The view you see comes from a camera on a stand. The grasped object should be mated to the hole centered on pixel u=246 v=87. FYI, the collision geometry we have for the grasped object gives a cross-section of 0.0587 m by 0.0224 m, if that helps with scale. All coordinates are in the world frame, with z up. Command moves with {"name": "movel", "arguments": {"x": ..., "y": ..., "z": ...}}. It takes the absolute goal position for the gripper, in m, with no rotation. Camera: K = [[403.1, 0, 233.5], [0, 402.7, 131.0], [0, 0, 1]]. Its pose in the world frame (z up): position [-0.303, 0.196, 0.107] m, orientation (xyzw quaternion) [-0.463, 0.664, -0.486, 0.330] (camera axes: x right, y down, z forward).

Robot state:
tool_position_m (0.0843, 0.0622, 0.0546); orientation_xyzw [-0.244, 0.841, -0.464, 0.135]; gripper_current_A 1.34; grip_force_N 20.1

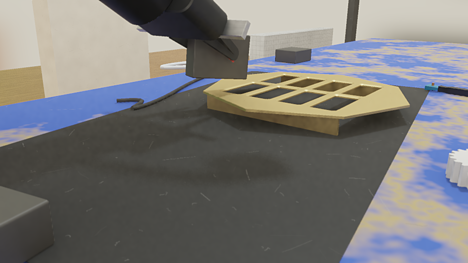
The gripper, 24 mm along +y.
{"name": "movel", "arguments": {"x": 0.0843, "y": 0.0862, "z": 0.0546}}
